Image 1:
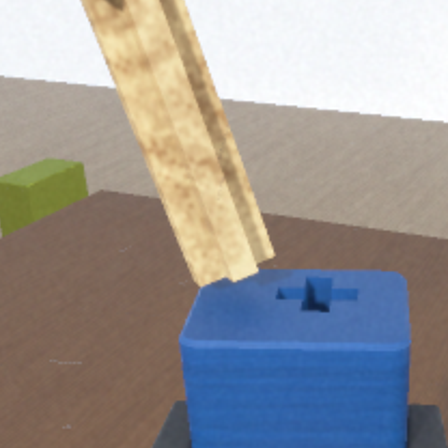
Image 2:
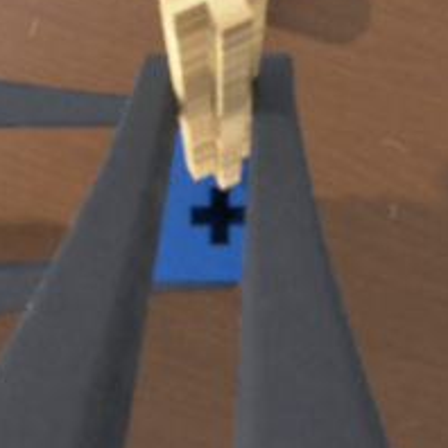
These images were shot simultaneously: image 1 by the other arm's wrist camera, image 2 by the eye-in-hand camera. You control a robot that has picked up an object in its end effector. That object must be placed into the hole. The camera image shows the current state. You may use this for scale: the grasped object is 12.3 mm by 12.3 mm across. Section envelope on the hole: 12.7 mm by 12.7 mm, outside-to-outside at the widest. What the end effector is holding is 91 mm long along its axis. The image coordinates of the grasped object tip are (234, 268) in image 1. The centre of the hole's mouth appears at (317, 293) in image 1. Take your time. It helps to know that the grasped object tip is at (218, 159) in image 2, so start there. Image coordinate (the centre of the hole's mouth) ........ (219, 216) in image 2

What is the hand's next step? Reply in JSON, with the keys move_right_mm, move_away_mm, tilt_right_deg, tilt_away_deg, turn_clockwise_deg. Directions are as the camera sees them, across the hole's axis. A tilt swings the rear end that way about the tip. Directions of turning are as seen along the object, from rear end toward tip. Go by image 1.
{"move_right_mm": 12.5, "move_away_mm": -1.6, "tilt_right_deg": 16, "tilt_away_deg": -6, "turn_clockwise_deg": 26}

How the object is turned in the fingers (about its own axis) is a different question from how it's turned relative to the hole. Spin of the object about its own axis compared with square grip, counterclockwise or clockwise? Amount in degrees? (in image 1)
26.8 degrees counterclockwise
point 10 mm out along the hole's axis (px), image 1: (316, 232)
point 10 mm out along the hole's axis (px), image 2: (215, 222)
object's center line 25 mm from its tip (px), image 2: (217, 128)
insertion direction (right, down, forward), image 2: [0.01, 0.03, 1.00]
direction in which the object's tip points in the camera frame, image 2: [-0.06, 0.32, 0.94]
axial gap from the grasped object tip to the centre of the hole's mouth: 0.0038 m
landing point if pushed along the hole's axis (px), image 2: (219, 158)
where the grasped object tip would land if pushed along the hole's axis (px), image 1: (236, 292)

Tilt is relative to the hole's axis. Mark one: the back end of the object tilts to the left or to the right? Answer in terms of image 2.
right
